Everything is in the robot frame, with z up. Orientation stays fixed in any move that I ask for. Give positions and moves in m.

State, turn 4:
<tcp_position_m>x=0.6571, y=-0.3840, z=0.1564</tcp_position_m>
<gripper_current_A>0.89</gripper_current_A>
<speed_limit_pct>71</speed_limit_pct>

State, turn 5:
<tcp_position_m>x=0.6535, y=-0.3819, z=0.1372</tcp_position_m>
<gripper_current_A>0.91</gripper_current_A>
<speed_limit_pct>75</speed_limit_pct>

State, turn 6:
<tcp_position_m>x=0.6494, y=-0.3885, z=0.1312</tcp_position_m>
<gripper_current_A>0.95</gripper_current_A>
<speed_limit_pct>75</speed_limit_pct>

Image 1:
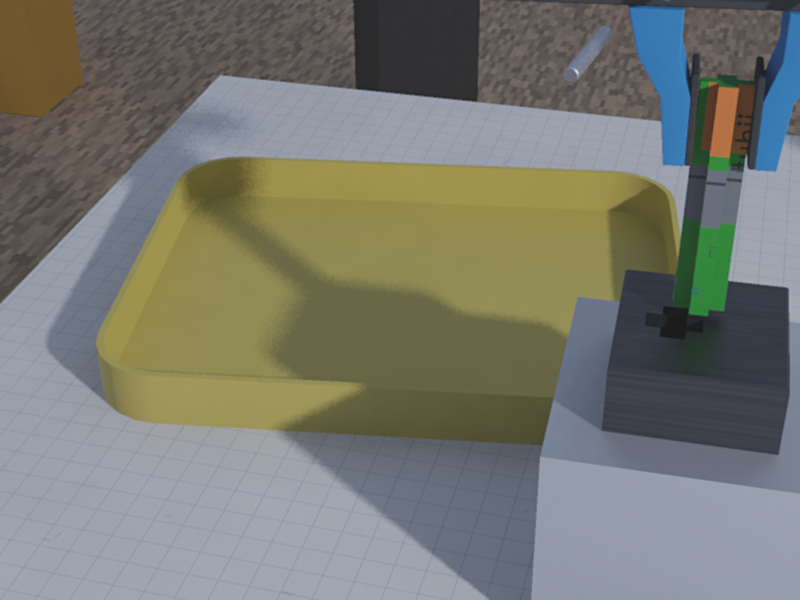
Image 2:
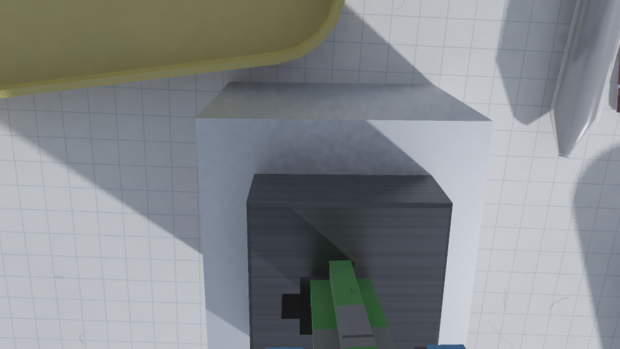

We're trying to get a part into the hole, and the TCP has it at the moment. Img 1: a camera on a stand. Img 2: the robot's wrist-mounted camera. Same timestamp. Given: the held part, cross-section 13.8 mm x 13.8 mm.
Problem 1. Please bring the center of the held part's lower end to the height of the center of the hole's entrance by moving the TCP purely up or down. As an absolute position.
x=0.6494, y=-0.3885, z=0.1285
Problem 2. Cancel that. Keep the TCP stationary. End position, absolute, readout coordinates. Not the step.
x=0.6494, y=-0.3885, z=0.1312
